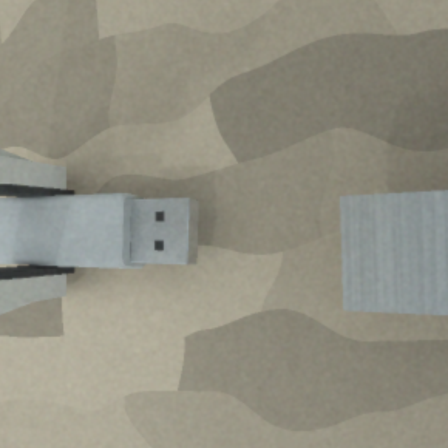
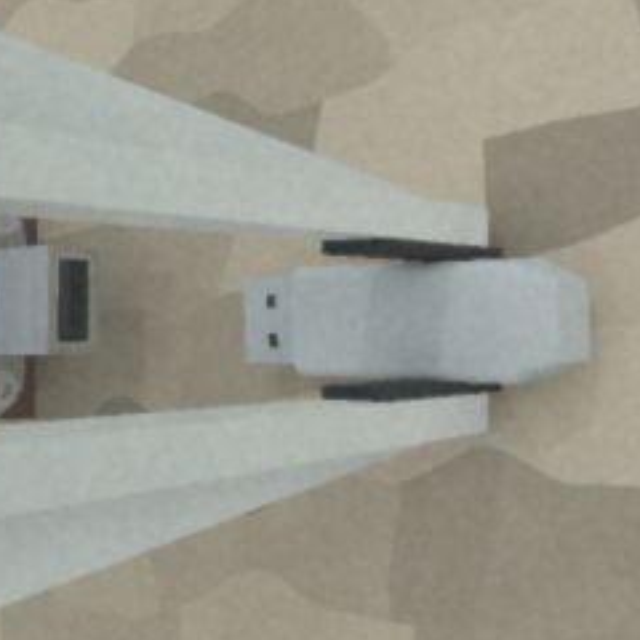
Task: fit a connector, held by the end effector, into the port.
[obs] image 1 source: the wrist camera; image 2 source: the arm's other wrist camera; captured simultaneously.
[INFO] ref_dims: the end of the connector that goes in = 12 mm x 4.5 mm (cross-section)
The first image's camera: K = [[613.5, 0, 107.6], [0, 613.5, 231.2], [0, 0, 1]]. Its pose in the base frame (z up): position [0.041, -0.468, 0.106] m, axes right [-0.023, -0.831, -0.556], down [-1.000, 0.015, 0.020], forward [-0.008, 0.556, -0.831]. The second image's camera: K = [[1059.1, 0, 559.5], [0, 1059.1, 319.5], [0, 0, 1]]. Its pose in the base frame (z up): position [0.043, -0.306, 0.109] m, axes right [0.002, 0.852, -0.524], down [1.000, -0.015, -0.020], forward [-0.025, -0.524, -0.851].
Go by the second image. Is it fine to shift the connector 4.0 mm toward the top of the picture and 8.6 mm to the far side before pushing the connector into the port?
Not yet. That move goes the wrong way. Twist the connector 4° clockwise, as seen from its tail end. Shift the connector 4.0 mm toward the top of the picture and 8.6 mm to the near side. Then guide it straight in.
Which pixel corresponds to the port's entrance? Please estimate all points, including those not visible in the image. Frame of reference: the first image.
(348, 252)
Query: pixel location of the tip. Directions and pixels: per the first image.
(193, 231)
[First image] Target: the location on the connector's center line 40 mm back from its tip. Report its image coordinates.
(23, 231)
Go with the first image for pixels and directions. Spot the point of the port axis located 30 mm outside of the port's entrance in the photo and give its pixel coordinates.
(163, 253)
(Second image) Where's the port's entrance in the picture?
(73, 300)
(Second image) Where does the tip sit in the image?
(256, 320)
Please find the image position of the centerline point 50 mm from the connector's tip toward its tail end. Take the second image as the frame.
(557, 320)
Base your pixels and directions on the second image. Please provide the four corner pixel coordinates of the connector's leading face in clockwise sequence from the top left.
(241, 277), (266, 276), (270, 361), (245, 364)
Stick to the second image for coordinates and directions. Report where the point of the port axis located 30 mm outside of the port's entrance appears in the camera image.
(212, 292)
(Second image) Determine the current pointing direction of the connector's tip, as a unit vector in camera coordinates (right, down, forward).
[-0.84, 0.00, 0.54]
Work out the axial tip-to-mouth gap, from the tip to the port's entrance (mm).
28.6 mm
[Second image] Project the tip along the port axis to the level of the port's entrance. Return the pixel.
(126, 324)
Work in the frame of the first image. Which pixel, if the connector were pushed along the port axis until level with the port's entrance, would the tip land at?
(360, 227)
